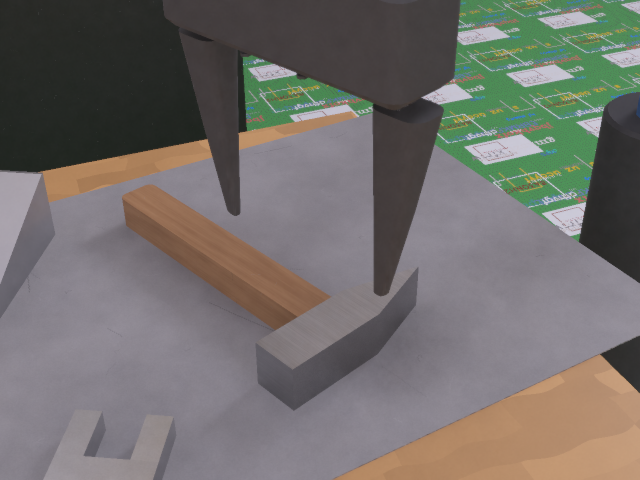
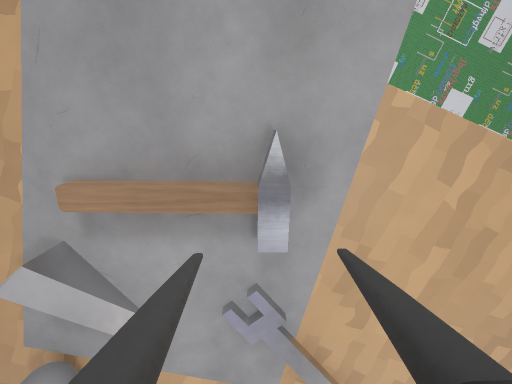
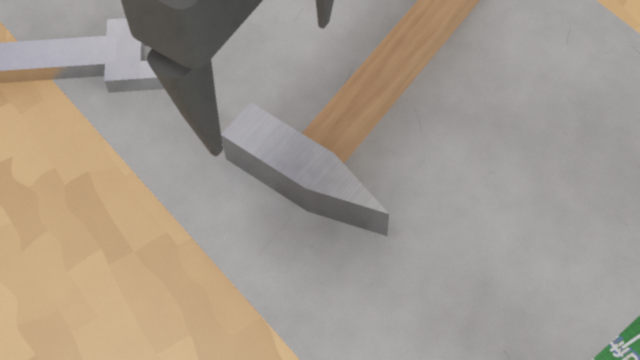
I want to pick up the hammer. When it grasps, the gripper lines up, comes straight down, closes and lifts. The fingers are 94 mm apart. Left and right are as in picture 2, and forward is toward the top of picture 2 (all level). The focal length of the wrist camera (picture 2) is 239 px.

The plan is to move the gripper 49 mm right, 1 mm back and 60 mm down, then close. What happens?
A finger hits the hammer on the way in.

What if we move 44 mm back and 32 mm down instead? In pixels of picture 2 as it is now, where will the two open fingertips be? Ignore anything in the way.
[213, 281] and [320, 278]

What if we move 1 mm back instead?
[203, 257] and [336, 253]

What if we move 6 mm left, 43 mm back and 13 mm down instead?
[202, 294] and [319, 291]
